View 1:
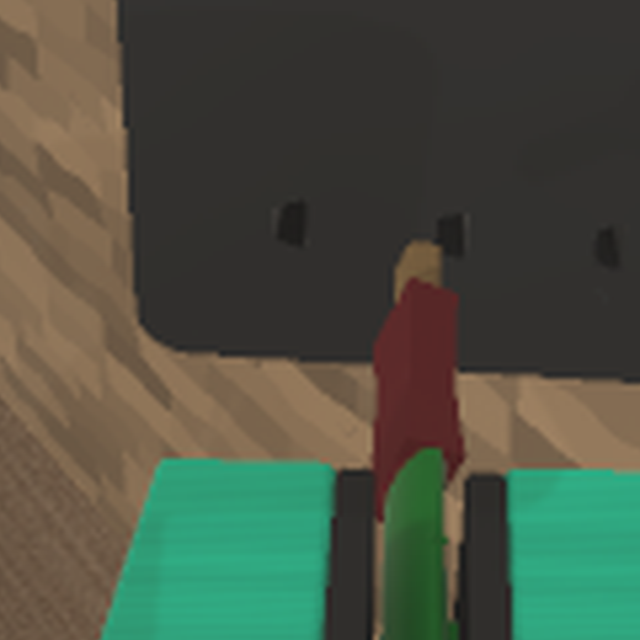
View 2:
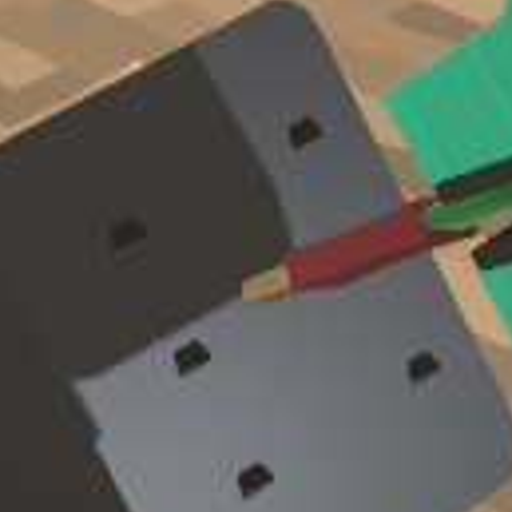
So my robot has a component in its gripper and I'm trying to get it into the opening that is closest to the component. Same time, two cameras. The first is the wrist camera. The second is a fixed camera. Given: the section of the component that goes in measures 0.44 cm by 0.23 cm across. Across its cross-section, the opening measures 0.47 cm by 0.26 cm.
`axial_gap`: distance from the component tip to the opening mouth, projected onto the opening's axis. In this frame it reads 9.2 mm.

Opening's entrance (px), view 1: (451, 235)
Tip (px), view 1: (415, 262)
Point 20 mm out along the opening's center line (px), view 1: (454, 393)
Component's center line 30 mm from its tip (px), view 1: (413, 542)
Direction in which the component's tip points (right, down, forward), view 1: [0.00, -0.52, 0.86]
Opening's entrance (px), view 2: (191, 357)
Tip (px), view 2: (257, 291)
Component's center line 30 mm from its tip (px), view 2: (486, 201)
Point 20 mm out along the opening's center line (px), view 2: (320, 310)
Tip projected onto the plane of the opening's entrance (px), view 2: (200, 313)
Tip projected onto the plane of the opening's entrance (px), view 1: (416, 198)
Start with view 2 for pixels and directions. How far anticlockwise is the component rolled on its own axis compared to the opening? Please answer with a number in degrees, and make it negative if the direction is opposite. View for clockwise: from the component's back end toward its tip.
-19
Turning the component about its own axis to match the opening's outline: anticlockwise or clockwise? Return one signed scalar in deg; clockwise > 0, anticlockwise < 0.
-19
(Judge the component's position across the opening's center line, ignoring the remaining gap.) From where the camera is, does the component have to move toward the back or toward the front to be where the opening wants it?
front
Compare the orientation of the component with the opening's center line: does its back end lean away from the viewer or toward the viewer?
Away
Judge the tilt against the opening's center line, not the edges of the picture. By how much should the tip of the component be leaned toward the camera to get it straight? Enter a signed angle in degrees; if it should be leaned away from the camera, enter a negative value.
-4°
